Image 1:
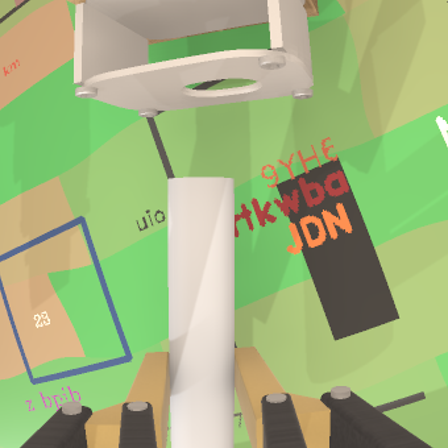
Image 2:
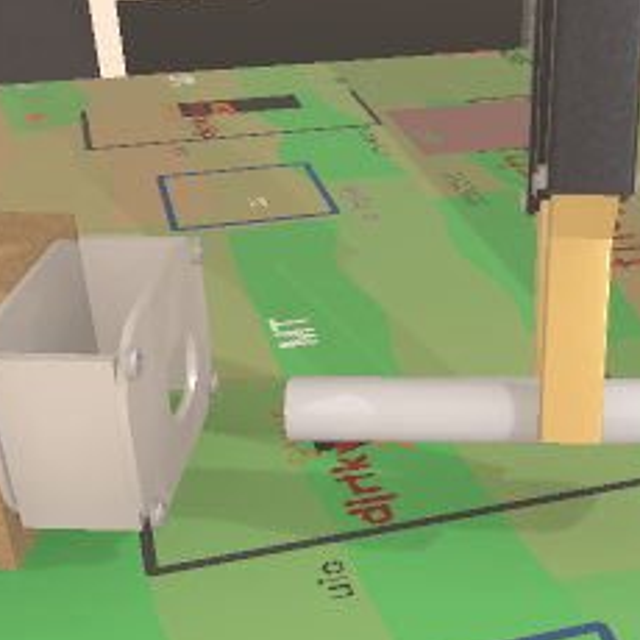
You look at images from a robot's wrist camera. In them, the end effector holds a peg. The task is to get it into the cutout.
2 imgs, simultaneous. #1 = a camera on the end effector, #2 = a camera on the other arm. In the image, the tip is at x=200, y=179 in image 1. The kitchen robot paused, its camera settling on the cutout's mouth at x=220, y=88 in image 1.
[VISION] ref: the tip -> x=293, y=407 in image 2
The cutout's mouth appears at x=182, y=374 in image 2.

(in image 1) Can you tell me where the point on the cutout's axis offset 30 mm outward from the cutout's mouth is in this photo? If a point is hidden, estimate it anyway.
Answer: x=224, y=185
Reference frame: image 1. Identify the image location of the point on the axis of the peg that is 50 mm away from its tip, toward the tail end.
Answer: x=201, y=337
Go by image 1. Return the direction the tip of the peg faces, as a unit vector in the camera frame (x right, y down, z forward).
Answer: [-0.01, -1.00, 0.08]
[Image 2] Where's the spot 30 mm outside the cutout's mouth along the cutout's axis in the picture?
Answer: x=309, y=377
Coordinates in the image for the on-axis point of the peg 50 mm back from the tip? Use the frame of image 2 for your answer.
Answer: x=511, y=409
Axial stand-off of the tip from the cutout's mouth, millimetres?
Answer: 27.4 mm
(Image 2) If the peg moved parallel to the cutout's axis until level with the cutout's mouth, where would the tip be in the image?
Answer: x=175, y=404
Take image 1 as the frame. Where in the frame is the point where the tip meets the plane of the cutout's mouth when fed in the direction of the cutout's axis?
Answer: x=197, y=93
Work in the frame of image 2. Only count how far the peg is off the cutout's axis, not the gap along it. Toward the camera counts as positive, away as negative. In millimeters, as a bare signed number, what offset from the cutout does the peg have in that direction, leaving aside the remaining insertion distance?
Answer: 6.3
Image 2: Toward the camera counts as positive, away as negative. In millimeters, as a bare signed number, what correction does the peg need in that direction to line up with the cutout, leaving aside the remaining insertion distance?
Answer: -6.3
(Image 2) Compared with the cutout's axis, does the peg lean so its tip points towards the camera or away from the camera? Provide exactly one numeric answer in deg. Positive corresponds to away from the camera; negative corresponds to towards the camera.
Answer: 2
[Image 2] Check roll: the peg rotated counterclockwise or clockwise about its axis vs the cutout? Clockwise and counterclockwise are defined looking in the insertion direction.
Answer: clockwise
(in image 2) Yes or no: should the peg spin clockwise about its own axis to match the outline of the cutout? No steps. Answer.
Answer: no
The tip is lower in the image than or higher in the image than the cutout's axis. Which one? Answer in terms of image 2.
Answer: lower
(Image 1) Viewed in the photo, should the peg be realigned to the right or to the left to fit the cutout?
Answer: Right
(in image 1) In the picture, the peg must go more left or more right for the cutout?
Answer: More right
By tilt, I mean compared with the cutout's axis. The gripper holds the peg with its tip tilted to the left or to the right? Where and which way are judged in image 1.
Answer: The tip is tilted to the right.
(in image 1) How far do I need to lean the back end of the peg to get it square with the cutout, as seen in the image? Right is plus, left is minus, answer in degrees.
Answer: 2°
